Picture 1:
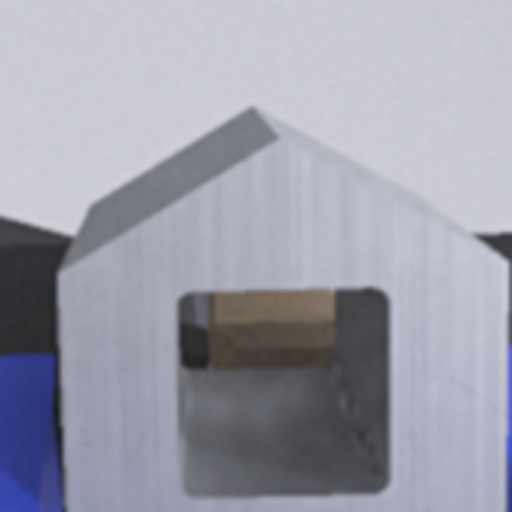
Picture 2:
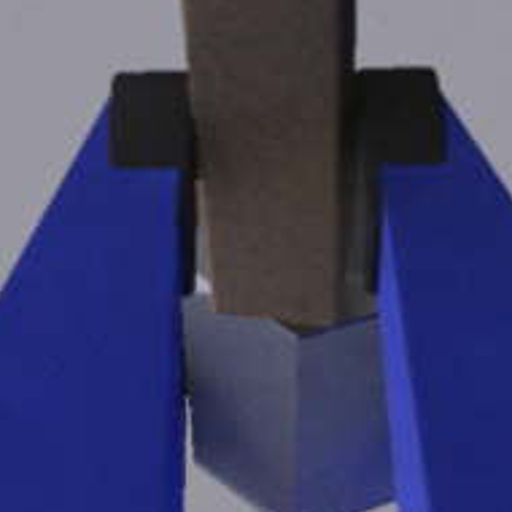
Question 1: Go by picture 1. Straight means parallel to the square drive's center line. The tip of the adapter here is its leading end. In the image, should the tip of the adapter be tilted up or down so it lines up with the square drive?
down
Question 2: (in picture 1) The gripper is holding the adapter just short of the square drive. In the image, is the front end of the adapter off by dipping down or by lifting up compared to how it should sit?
up
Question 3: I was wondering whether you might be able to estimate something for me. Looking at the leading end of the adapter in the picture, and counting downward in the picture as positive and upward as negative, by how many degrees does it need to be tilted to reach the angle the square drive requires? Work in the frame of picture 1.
+2.8°
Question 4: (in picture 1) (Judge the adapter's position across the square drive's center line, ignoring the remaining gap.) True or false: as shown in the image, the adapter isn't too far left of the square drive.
False
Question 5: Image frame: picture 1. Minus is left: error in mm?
-2.6 mm
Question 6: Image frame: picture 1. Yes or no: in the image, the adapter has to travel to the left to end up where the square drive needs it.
No
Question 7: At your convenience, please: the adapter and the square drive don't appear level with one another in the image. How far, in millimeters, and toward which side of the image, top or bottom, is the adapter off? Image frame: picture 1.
Toward the top, 9.2 mm
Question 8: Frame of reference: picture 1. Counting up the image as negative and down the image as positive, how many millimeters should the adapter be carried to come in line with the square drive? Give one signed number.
+9.2 mm
